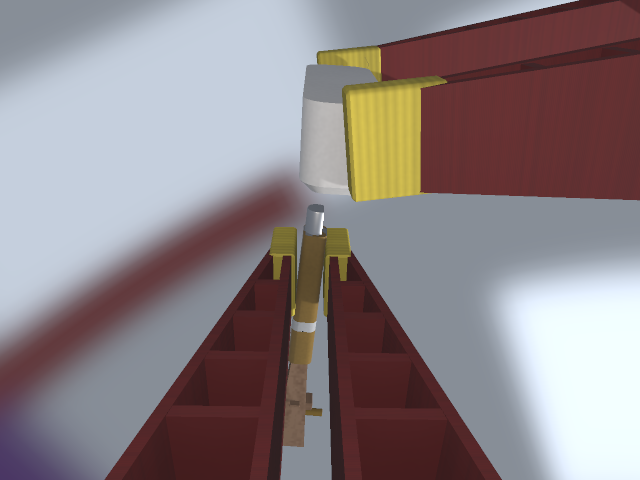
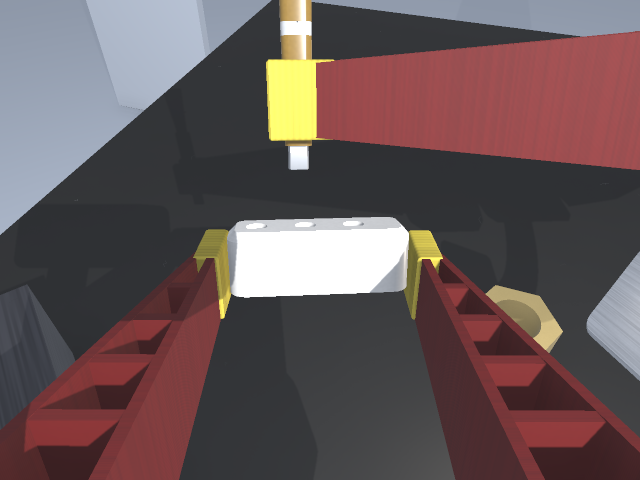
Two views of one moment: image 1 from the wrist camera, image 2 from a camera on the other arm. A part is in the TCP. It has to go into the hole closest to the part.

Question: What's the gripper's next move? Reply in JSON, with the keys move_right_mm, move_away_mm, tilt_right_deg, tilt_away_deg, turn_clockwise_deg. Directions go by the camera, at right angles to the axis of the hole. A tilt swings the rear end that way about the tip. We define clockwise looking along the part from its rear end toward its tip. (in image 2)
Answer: {"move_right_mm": 1.4, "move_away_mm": -3.2, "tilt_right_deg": 0, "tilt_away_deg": -3, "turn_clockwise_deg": 0}
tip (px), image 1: (318, 208)
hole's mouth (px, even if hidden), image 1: (336, 154)
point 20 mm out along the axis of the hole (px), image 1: (330, 235)
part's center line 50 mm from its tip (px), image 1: (297, 370)
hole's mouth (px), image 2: (305, 225)
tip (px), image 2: (298, 169)
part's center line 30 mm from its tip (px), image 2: (296, 39)
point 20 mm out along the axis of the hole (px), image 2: (304, 144)
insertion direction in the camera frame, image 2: [0.01, 0.95, 0.31]
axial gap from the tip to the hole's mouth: 13.6 mm
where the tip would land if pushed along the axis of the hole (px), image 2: (299, 221)
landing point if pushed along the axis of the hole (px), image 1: (321, 151)
